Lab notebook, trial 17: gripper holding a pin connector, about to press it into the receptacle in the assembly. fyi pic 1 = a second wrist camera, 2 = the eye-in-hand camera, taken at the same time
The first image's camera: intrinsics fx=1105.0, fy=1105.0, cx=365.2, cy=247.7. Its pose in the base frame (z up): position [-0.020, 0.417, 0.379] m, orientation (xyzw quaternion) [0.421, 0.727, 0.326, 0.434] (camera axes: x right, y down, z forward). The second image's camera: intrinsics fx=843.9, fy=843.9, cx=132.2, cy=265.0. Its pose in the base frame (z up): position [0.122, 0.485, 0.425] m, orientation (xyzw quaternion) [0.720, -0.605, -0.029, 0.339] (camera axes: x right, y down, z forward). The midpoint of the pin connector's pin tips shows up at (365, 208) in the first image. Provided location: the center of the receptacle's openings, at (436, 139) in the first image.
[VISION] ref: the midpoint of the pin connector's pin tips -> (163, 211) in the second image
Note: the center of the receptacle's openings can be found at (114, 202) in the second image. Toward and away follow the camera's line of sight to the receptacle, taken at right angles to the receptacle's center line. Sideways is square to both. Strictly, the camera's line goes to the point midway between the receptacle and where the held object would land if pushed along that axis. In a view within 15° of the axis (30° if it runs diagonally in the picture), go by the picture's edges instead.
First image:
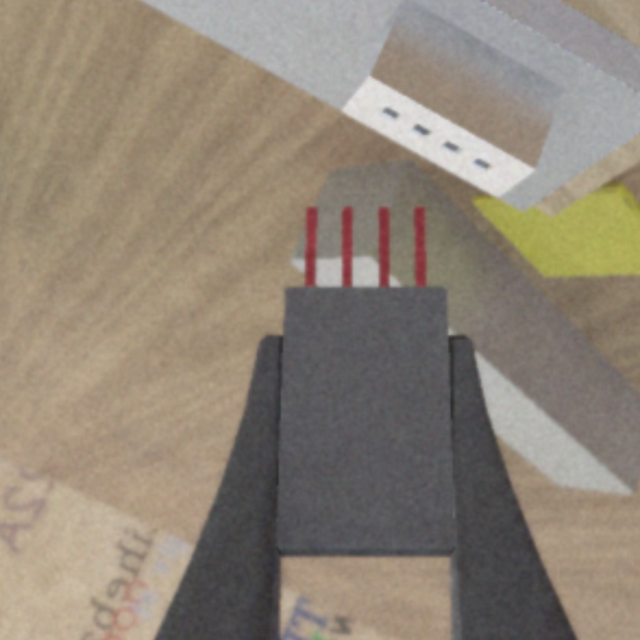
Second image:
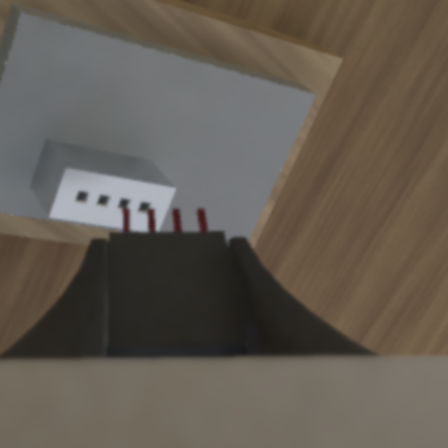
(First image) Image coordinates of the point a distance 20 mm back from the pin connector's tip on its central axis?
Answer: (365, 407)
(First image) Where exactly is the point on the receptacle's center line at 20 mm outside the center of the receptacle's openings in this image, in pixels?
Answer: (364, 315)
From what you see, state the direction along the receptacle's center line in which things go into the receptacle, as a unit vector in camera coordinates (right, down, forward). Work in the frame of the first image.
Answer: [0.36, -0.84, 0.41]
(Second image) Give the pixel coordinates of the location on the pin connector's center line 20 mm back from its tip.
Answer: (170, 292)
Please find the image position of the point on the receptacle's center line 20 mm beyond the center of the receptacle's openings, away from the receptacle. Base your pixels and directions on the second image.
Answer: (168, 274)
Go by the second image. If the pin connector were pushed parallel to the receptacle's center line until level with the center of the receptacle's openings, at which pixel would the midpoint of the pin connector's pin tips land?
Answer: (140, 184)
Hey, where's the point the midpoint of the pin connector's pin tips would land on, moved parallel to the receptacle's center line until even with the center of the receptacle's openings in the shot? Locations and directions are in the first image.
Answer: (395, 138)
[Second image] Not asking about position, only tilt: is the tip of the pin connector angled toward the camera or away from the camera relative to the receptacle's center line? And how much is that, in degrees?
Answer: 13° away
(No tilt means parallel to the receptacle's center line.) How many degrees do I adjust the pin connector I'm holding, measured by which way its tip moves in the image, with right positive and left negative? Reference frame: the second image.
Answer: -17°
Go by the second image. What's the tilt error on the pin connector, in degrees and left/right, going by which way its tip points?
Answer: 17° right
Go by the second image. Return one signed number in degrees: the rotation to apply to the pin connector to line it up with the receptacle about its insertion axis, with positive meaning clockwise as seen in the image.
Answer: 21
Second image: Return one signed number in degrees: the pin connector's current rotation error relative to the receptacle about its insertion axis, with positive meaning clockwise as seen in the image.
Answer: -21
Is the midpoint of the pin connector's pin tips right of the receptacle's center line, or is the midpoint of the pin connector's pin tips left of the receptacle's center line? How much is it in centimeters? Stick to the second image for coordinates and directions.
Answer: 0.48 cm right
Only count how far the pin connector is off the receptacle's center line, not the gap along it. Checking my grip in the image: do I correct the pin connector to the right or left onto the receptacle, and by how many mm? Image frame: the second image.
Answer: Left, 4.8 mm
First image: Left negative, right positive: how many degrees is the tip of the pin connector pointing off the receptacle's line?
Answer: -21°
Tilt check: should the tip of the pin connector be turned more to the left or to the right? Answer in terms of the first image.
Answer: right
